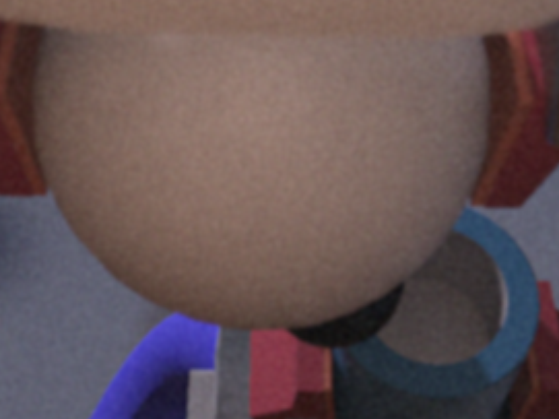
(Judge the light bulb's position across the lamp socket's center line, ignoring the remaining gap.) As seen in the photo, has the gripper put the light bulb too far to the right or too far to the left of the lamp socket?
It has put it too far to the left.

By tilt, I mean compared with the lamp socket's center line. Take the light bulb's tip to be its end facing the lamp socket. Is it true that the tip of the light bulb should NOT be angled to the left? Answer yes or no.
no

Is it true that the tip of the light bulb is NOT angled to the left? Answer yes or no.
yes
